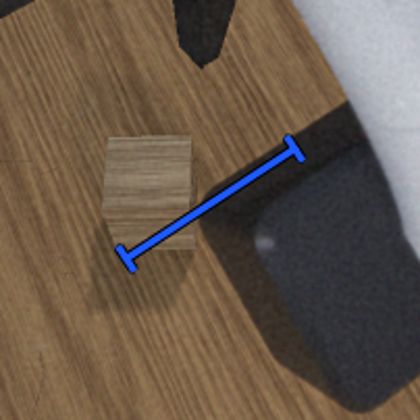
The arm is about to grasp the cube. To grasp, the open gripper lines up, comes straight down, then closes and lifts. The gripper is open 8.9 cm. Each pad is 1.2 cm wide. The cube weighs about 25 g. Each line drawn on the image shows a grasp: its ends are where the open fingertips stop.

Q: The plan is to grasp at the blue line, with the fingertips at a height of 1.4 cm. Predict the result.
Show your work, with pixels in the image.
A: Open fingertips: (126, 258) and (294, 148)
Way in: clear.
The fingers overlap it by 2.0 cm from their tips.
They meet a corner or a slope.
That's too steep for friction to hold.
Answer: It slips out as the fingers close.
